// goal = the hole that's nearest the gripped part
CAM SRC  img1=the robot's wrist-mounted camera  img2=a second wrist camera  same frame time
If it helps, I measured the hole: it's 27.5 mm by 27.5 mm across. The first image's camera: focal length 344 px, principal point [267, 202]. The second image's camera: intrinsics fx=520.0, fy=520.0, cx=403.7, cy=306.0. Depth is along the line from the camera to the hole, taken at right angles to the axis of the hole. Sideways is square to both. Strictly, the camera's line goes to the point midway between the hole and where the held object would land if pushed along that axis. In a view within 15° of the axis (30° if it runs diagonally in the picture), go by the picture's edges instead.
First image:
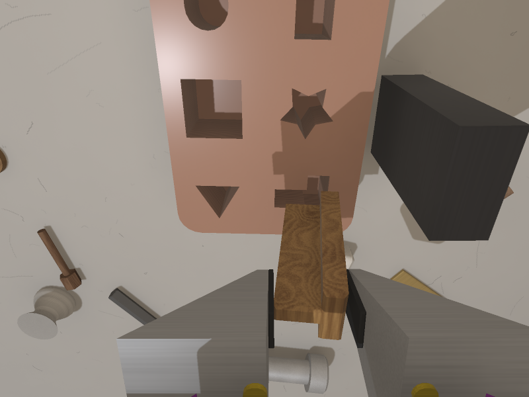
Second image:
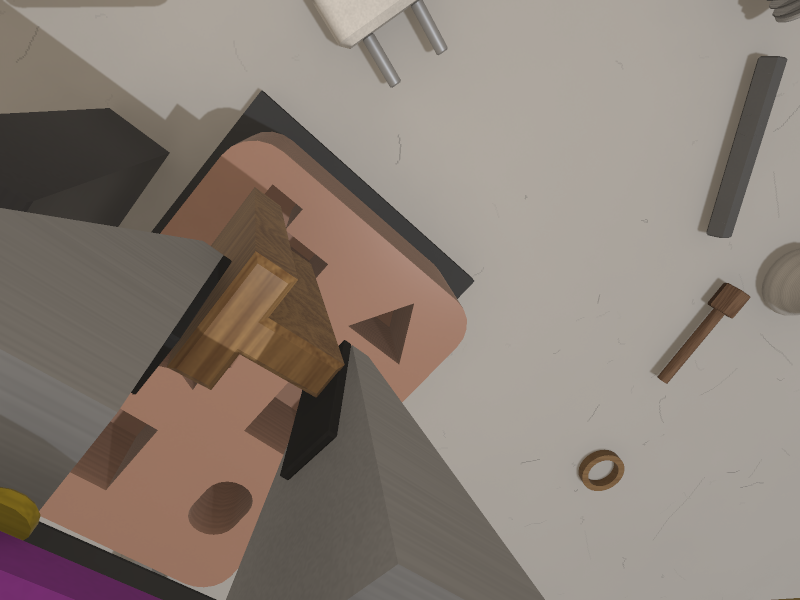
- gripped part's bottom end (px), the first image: [310, 210]
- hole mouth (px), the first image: [300, 199]
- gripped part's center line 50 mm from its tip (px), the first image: [309, 286]
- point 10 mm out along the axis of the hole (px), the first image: [302, 208]
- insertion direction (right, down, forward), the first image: [0.01, -0.50, 0.87]
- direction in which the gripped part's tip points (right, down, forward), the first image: [0.12, -0.56, 0.82]
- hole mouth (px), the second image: [281, 249]
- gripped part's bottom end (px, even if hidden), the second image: [266, 249]
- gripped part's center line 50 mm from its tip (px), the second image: [271, 319]
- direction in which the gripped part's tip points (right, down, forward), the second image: [-0.26, -0.37, 0.89]
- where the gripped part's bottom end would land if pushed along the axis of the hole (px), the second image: [270, 239]
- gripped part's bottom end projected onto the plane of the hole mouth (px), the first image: [308, 199]

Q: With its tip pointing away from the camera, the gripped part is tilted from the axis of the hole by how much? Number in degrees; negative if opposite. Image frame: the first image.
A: -3

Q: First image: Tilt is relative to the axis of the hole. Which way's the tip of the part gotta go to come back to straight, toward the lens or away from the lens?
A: Away

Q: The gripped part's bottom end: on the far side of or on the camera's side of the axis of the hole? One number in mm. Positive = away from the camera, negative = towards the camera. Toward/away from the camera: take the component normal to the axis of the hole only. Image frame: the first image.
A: 1.2

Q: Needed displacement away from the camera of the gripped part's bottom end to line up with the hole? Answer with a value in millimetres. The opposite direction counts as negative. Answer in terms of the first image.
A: -1.2

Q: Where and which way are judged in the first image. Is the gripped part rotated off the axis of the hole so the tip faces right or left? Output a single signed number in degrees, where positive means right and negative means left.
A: 7

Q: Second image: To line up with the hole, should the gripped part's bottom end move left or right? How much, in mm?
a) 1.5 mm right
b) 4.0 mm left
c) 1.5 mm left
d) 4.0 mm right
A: d

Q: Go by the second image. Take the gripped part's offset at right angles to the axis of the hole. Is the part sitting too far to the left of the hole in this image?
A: Yes
